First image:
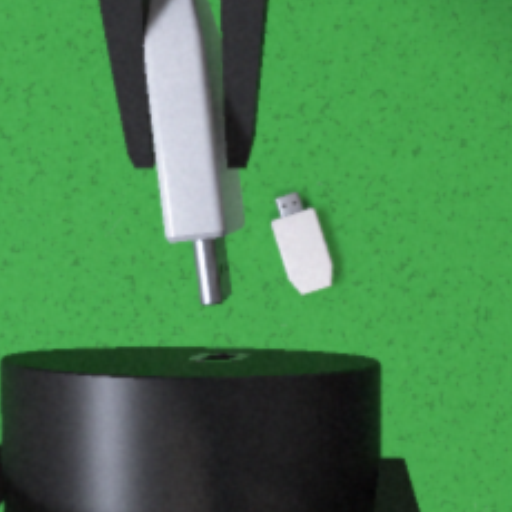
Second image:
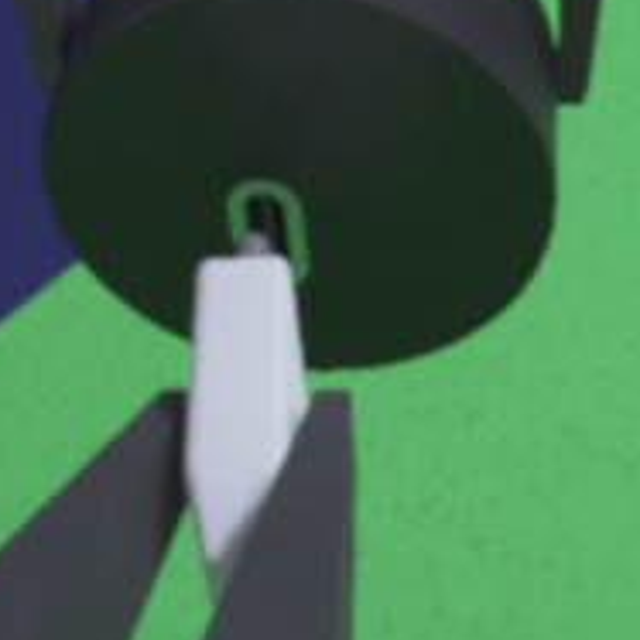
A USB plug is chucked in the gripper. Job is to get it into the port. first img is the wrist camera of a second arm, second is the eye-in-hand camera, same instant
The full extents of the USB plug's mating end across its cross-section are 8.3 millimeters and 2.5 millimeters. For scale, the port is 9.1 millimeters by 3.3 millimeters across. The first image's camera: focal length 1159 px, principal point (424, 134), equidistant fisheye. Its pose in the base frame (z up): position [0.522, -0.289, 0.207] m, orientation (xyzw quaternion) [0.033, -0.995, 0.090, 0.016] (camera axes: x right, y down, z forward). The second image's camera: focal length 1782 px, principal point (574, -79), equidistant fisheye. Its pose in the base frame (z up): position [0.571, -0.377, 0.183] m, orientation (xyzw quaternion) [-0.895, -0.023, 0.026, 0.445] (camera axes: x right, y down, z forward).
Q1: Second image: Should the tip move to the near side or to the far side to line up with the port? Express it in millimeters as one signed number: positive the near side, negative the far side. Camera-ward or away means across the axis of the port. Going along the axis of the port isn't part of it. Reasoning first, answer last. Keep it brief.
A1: The second image: tip at (256, 276), port at (268, 236)
The first image: tip at (216, 300), port at (220, 357)
Let g be the gap along the axis, d the offset away from the second image's camera, and s the offset to the right in the second image
s ≈ -0.4 mm
In the second image it looks 3.1 mm out along the axis: 0.7 g + 0.71 d = 3.1
In the first image it looks 6.0 mm out along the axis: 1.0 g + 0.07 d + 0.03 s = 6.0
Solving: g = 6.1 mm, d = -1.7 mm
So: -1.7
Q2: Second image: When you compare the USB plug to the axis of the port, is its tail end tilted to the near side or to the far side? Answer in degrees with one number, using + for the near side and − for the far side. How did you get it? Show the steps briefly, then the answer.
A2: If it were straight, the USB plug would be seen about 46° from end-on
It's seen about 39° from end-on
Its tail end leans 46 - 39 = 7° to the near side, so its tip points to the far side
So: 7
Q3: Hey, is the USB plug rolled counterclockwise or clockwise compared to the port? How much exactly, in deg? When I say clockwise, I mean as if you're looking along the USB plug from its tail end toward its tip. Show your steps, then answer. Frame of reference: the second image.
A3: Across its tip, its midline runs from (239, 276) to (272, 275)
Matched to the port, that would run from (239, 276) to (272, 275)
So it's rolled about 0°
So: 0°
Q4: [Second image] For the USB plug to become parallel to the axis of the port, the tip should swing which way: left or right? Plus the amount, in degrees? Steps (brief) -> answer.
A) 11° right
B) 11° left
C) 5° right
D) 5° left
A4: Tip at (256, 276)
20 mm back along its center line: (250, 465)
If it were straight, that would be at (217, 486)
The difference has a component of 28.6 px right
At about 15.22 px/mm, that's 28.6 / 15.22 = 1.9 mm
Its tail end leans asin(1.9 / 20) = 5° that way, so its tip points left
So: C
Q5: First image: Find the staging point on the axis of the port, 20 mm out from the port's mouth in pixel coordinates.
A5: (221, 170)
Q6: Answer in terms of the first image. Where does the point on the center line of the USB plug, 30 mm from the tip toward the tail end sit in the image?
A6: (182, 17)
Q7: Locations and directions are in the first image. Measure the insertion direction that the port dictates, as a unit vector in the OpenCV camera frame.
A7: [0.00, 0.99, -0.12]
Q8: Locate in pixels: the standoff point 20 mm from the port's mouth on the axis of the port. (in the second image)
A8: (232, 433)
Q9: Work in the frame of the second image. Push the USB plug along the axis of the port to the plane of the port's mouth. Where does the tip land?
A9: (266, 219)
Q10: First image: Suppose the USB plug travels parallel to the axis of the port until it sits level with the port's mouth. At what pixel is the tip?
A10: (217, 358)
